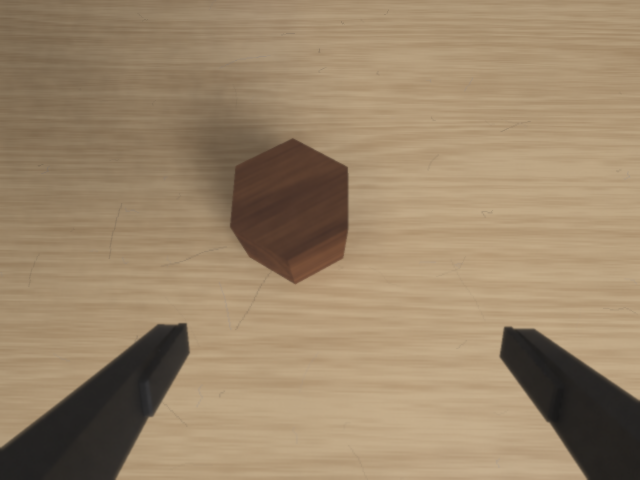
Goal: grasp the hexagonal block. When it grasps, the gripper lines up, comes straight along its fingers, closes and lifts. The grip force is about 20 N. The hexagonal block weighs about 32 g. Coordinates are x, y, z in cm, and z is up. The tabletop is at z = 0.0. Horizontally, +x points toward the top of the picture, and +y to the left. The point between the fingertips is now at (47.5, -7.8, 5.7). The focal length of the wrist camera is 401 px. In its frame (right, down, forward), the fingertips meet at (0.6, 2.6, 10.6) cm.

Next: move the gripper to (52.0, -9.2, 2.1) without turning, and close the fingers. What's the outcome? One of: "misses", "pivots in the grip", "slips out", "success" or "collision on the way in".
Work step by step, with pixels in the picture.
Open fingertips: (264, 224) and (479, 226)
Their height above the table: 2.1 cm
Way in: a finger hits the hexagonal block at (254, 240).
Answer: collision on the way in

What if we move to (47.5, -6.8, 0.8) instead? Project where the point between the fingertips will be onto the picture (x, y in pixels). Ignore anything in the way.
(309, 349)

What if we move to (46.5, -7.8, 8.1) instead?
(351, 380)
